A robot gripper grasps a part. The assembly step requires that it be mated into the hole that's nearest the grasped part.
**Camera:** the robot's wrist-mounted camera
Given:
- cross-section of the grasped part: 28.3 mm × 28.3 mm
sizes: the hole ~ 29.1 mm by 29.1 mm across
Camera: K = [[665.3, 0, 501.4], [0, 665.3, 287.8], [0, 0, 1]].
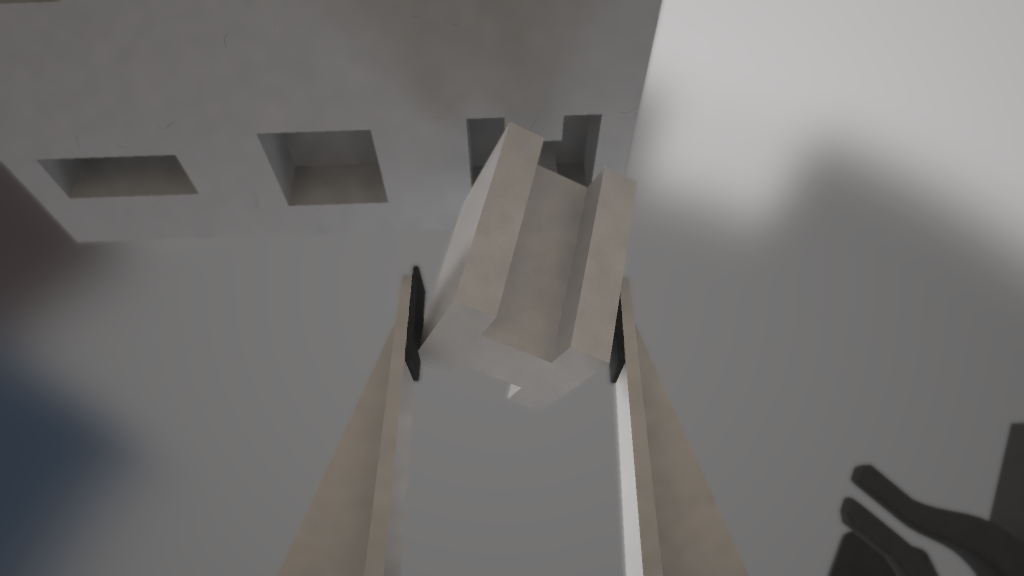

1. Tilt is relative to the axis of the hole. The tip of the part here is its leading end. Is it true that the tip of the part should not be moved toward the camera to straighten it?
No
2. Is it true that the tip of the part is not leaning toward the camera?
Yes
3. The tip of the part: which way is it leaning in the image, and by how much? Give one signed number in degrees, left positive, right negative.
-14°
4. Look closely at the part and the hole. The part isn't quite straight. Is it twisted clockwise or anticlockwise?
clockwise
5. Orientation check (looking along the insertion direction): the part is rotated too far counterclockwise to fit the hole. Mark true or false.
False
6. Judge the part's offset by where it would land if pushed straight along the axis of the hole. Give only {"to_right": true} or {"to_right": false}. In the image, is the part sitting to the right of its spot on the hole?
{"to_right": true}
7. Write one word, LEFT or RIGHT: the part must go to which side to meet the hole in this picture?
LEFT
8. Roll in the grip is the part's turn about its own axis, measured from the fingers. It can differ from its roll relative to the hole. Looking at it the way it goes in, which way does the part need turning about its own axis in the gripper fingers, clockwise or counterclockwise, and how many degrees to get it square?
23° counterclockwise
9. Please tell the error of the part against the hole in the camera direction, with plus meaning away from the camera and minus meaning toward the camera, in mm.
-5.4 mm
